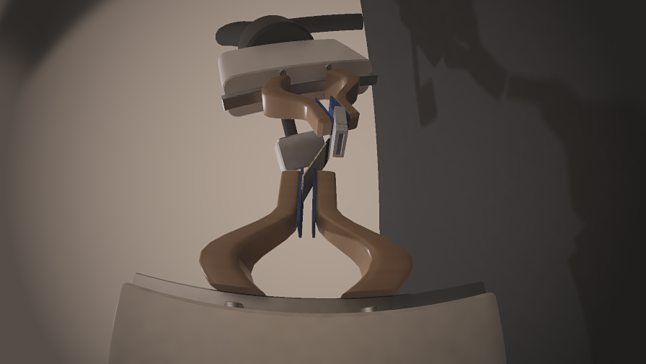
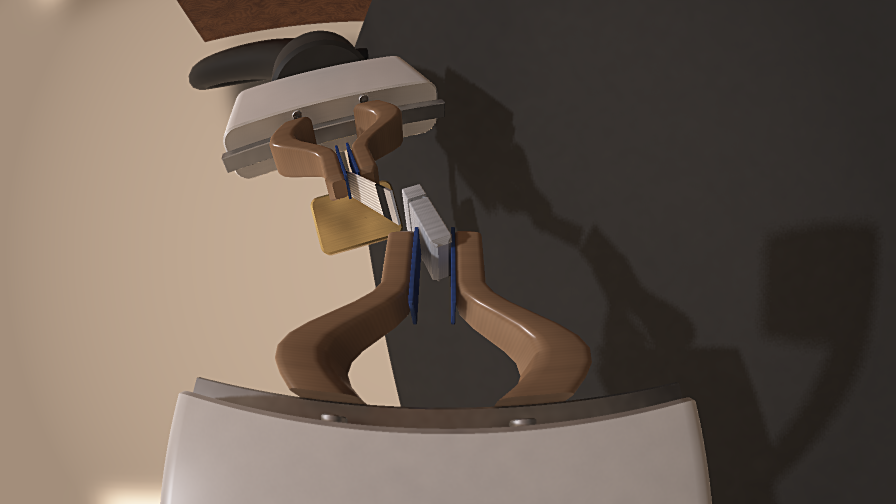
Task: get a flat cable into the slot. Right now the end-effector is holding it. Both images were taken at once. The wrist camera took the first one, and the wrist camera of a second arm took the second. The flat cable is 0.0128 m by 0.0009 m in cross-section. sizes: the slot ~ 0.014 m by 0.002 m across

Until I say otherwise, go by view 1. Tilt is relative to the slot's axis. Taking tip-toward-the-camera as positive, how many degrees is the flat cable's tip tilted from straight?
-19 degrees
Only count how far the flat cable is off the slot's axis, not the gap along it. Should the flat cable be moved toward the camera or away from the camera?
away from the camera
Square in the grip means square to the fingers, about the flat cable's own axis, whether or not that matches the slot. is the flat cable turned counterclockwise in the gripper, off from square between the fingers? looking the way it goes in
no
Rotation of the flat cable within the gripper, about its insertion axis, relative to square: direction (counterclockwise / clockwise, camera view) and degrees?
clockwise, 4°
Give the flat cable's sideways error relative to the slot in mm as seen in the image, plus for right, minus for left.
-5.1 mm
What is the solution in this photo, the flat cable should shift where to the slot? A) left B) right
B
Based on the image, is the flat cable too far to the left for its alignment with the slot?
Yes
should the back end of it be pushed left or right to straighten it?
right
